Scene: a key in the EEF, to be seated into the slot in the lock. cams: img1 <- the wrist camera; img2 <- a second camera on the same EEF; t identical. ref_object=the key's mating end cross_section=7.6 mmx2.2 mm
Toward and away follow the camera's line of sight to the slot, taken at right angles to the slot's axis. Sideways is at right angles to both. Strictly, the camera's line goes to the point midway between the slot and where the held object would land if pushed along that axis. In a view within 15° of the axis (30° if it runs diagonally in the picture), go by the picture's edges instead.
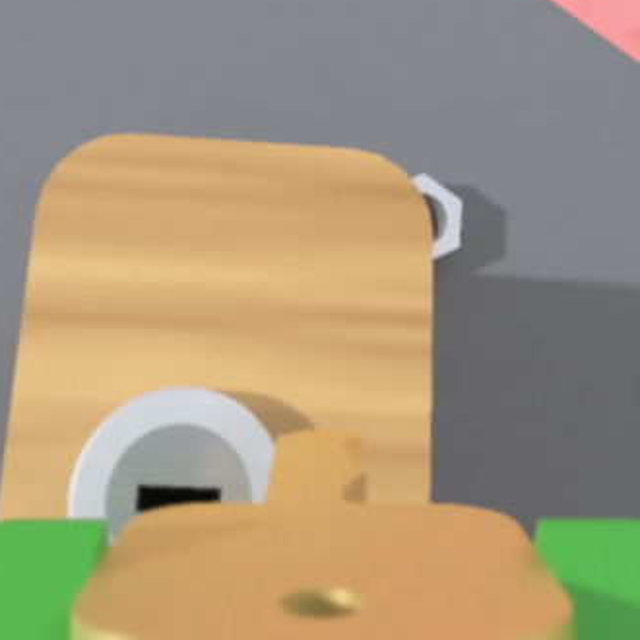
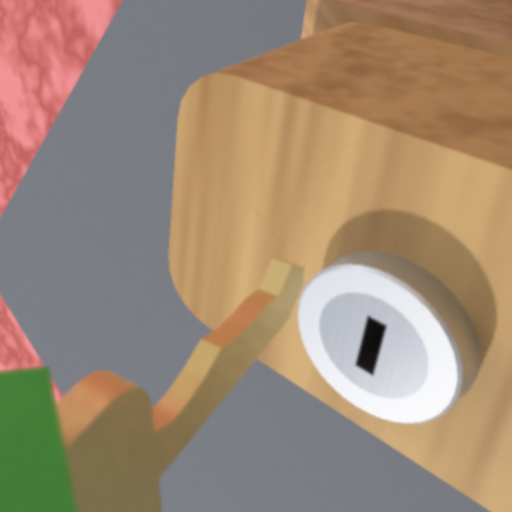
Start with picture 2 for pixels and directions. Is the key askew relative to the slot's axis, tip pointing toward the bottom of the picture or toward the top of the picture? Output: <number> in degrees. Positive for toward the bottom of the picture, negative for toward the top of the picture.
-11.1
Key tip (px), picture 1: [322, 442]
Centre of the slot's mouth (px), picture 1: [178, 500]
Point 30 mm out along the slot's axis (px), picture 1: [171, 533]
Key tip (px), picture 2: [294, 272]
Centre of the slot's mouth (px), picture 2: [370, 345]
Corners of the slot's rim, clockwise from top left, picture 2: [367, 314], [387, 325], [373, 376], [355, 365]
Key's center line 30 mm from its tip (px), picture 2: [128, 465]
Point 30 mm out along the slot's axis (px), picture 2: [199, 485]
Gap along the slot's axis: 9.6 mm
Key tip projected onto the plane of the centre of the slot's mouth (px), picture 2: [344, 239]
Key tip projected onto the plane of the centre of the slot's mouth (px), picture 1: [311, 439]
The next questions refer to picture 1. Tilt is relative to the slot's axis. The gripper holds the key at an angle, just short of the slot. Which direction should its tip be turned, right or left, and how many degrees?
Left, 6.2 degrees
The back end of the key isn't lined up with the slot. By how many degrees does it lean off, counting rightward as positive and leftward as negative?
-6.2°
